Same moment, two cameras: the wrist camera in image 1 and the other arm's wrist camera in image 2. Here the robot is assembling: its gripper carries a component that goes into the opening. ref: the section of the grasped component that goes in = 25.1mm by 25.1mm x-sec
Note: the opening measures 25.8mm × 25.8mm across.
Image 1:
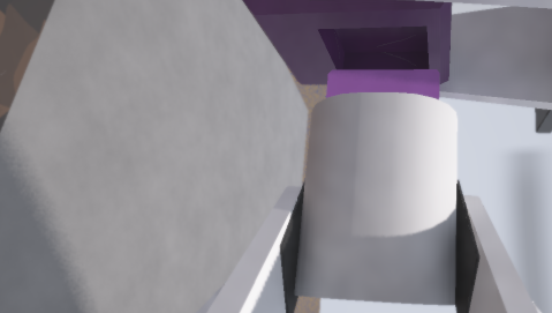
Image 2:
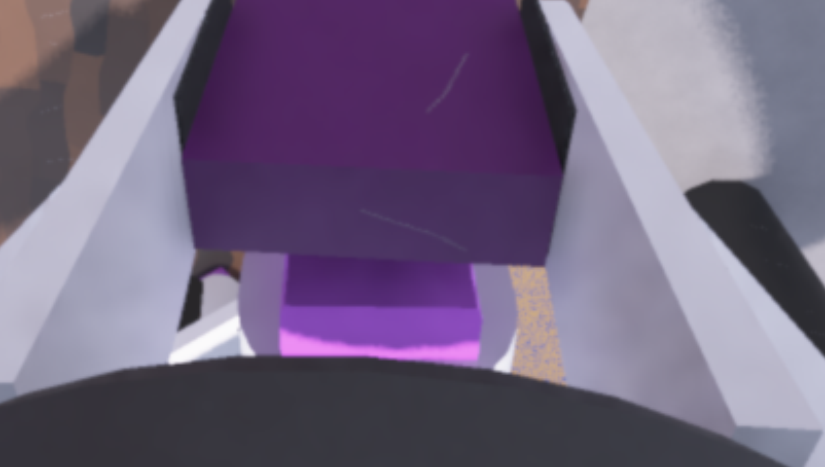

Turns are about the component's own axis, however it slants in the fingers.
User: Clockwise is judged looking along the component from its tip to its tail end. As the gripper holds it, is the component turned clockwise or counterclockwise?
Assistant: Clockwise
